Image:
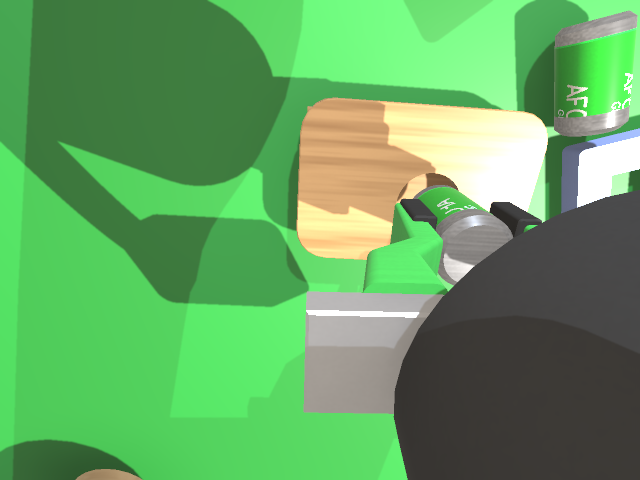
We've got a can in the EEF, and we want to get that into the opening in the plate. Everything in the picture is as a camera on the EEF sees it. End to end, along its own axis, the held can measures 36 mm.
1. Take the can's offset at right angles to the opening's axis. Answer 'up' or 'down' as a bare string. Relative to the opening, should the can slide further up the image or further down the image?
up
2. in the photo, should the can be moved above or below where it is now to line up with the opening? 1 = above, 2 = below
1
